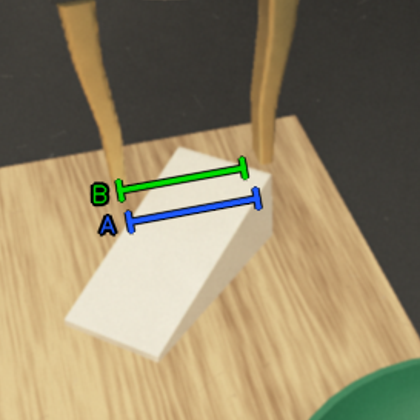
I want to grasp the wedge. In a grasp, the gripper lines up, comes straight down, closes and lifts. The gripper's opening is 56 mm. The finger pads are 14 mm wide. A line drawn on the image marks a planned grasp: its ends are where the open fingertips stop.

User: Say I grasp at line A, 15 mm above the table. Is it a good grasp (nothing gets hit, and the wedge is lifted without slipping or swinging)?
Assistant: No.
